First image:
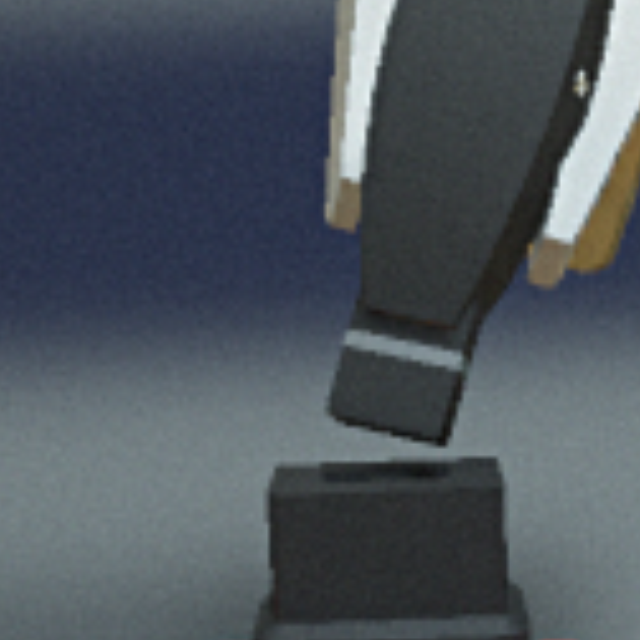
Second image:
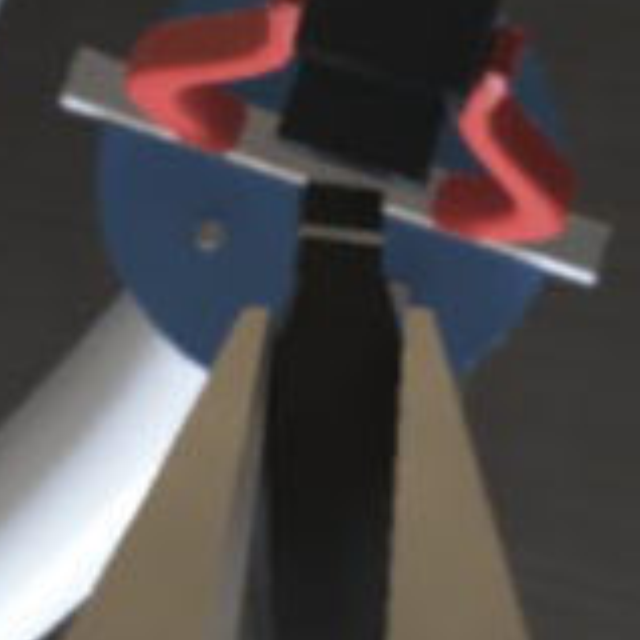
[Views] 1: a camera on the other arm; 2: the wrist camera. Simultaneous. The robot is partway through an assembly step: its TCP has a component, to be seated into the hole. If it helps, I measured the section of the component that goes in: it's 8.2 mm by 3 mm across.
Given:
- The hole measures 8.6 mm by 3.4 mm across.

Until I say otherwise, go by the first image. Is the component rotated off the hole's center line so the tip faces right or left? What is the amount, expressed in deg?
Left, 17°
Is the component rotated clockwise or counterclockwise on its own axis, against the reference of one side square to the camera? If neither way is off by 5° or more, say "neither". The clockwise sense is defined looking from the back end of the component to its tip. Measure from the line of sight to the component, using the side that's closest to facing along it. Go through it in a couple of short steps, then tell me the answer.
Across its tip, its midline runs from (332, 418) to (440, 443)
Square to the camera, that would run from (330, 415) to (441, 446)
So it's rolled about 16° clockwise
=> Clockwise
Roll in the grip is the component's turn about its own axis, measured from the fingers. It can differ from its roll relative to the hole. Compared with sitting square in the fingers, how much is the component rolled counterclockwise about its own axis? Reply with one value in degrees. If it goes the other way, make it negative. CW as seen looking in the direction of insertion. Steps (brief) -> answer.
Across its tip, its midline runs from (332, 418) to (440, 443)
Square in the fingers, that would run from (330, 415) to (441, 446)
So it's rolled about 17° clockwise
=> -17
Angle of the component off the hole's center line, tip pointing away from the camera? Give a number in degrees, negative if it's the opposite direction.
-19
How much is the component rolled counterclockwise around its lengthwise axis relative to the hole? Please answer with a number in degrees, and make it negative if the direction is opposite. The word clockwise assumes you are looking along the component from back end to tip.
-15
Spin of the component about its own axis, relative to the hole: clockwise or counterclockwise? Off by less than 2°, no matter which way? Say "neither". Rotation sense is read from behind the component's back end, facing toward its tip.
Clockwise
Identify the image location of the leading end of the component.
(386, 431)
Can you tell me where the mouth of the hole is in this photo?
(386, 475)
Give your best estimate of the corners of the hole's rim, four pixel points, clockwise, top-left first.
(323, 472), (449, 468), (450, 478), (320, 483)
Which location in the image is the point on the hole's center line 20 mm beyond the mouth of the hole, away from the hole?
(377, 175)
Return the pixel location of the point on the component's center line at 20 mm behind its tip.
(464, 158)
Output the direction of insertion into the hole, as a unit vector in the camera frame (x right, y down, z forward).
[0.01, 0.97, 0.25]
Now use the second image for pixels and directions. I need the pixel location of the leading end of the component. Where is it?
(341, 190)
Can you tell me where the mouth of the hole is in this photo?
(350, 166)
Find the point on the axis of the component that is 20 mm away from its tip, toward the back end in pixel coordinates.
(333, 384)
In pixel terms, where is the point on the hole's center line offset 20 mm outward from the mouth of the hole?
(286, 357)
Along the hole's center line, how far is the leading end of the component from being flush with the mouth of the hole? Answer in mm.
2.7 mm
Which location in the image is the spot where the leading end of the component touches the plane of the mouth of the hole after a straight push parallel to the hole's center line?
(350, 164)
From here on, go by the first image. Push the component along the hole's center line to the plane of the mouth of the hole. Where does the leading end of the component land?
(387, 470)
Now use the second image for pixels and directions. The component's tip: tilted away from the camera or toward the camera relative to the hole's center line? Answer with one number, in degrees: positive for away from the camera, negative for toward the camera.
21
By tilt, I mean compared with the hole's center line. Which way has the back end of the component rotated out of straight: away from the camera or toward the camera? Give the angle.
Toward the camera, 21°
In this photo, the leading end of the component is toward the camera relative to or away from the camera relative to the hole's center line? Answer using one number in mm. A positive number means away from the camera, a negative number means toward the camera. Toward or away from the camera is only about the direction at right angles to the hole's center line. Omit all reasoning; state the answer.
-1.6
